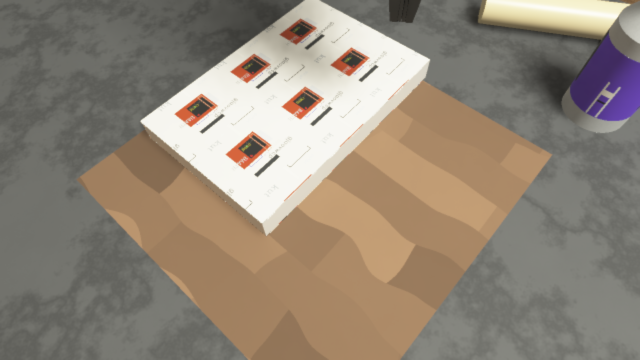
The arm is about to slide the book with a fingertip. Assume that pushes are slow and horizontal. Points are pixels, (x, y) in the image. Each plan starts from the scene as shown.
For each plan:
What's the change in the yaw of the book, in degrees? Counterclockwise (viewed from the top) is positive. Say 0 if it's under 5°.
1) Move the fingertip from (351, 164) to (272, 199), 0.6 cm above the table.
-11
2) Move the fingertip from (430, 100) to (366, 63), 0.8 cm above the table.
20
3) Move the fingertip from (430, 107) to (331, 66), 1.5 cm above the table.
24
